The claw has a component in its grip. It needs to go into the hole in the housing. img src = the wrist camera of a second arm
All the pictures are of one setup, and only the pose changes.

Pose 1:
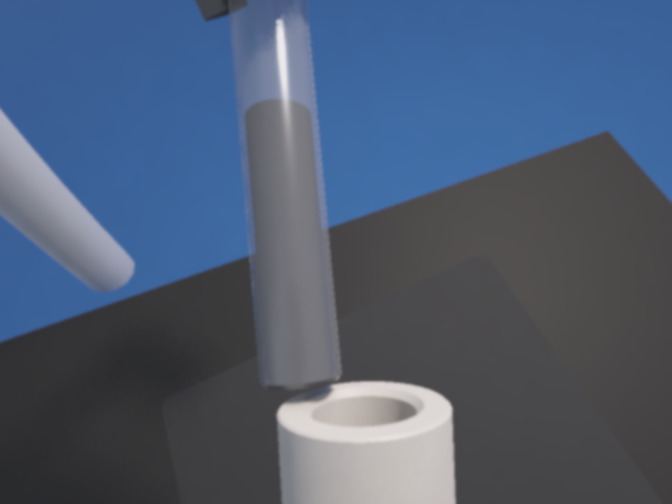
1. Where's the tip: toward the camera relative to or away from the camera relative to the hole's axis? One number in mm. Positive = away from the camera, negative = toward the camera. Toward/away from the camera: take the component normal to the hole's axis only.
8
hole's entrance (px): (363, 404)
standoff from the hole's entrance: 3 mm

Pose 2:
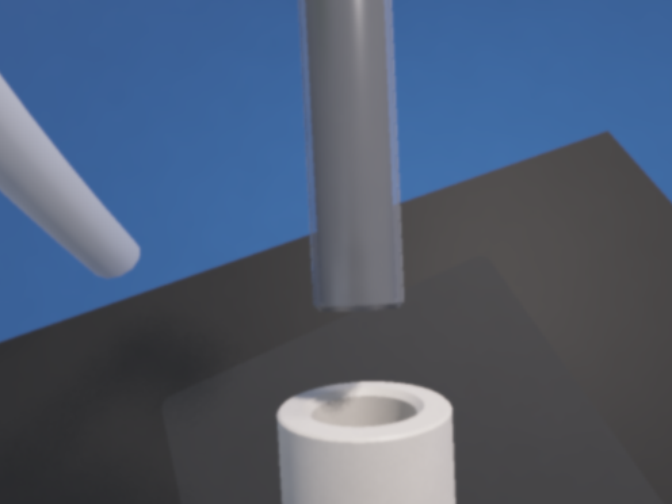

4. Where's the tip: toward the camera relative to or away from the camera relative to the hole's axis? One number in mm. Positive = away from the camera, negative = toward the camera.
0
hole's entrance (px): (363, 404)
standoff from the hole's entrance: 19 mm

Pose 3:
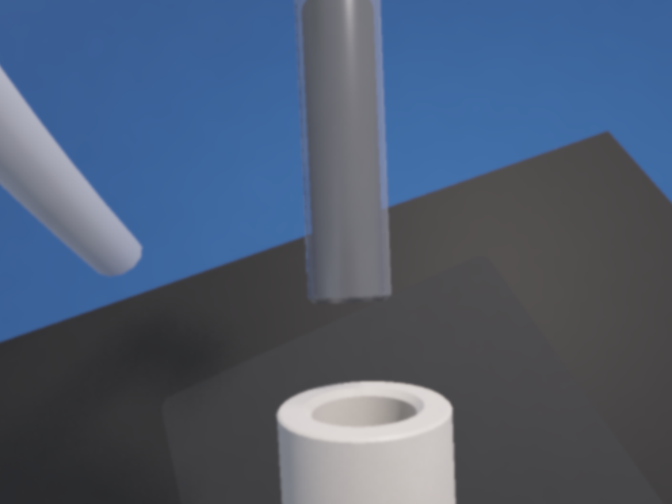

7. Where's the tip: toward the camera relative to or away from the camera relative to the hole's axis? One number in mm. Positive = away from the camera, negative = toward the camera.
7
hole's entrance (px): (363, 404)
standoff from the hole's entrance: 20 mm

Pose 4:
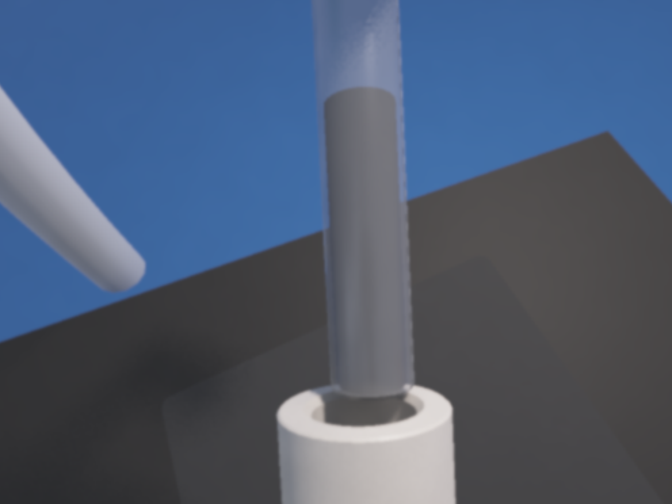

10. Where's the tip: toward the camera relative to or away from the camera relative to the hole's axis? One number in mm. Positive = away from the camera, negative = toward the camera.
6
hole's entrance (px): (363, 404)
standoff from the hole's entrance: 1 mm
